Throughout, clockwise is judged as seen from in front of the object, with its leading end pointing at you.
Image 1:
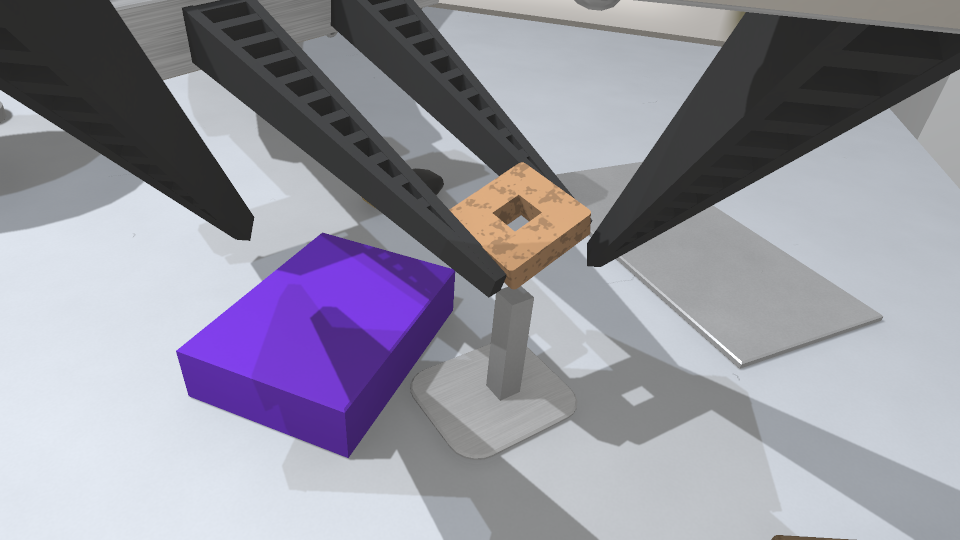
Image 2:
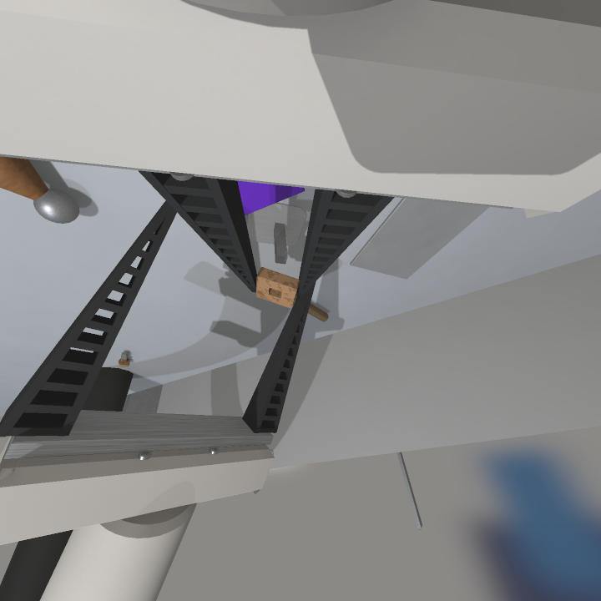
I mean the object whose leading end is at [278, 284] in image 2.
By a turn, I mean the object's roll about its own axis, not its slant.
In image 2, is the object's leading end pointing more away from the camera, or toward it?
away

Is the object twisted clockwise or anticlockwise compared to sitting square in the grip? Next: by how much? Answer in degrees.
anticlockwise, 5°

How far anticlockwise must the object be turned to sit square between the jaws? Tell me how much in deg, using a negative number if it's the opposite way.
-5
